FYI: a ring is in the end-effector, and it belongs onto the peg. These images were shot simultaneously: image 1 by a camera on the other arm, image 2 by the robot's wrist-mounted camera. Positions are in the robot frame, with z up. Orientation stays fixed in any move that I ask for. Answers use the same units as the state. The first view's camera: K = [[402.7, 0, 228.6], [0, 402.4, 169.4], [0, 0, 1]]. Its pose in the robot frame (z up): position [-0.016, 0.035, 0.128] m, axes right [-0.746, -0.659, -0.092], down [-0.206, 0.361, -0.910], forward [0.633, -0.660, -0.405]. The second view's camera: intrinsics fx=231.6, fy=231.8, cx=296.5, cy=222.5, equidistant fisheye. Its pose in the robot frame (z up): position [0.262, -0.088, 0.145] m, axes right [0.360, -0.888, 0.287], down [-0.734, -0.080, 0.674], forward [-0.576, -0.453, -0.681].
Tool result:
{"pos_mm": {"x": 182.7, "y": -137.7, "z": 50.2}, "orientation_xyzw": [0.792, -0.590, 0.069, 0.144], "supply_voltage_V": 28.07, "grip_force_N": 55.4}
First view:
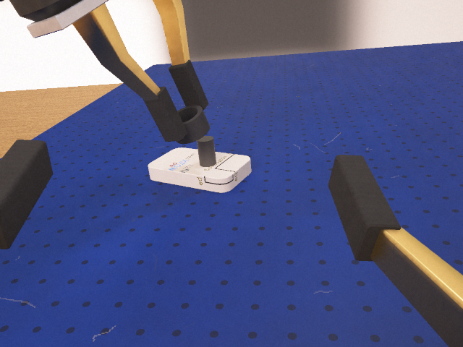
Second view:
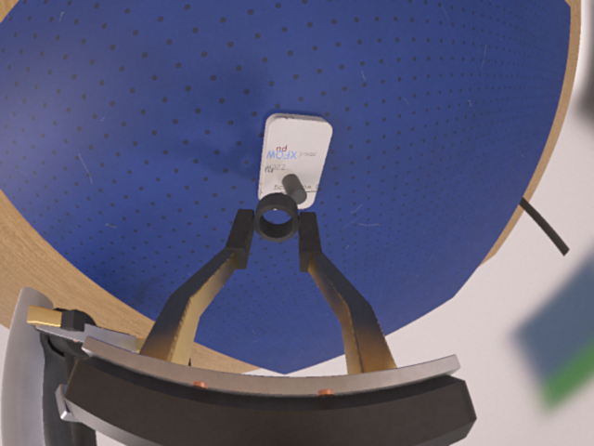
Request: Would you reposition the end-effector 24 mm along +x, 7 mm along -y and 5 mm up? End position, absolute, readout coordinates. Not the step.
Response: {"x": 206.7, "y": -144.7, "z": 55.2}
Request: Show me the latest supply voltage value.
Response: 28.07 V
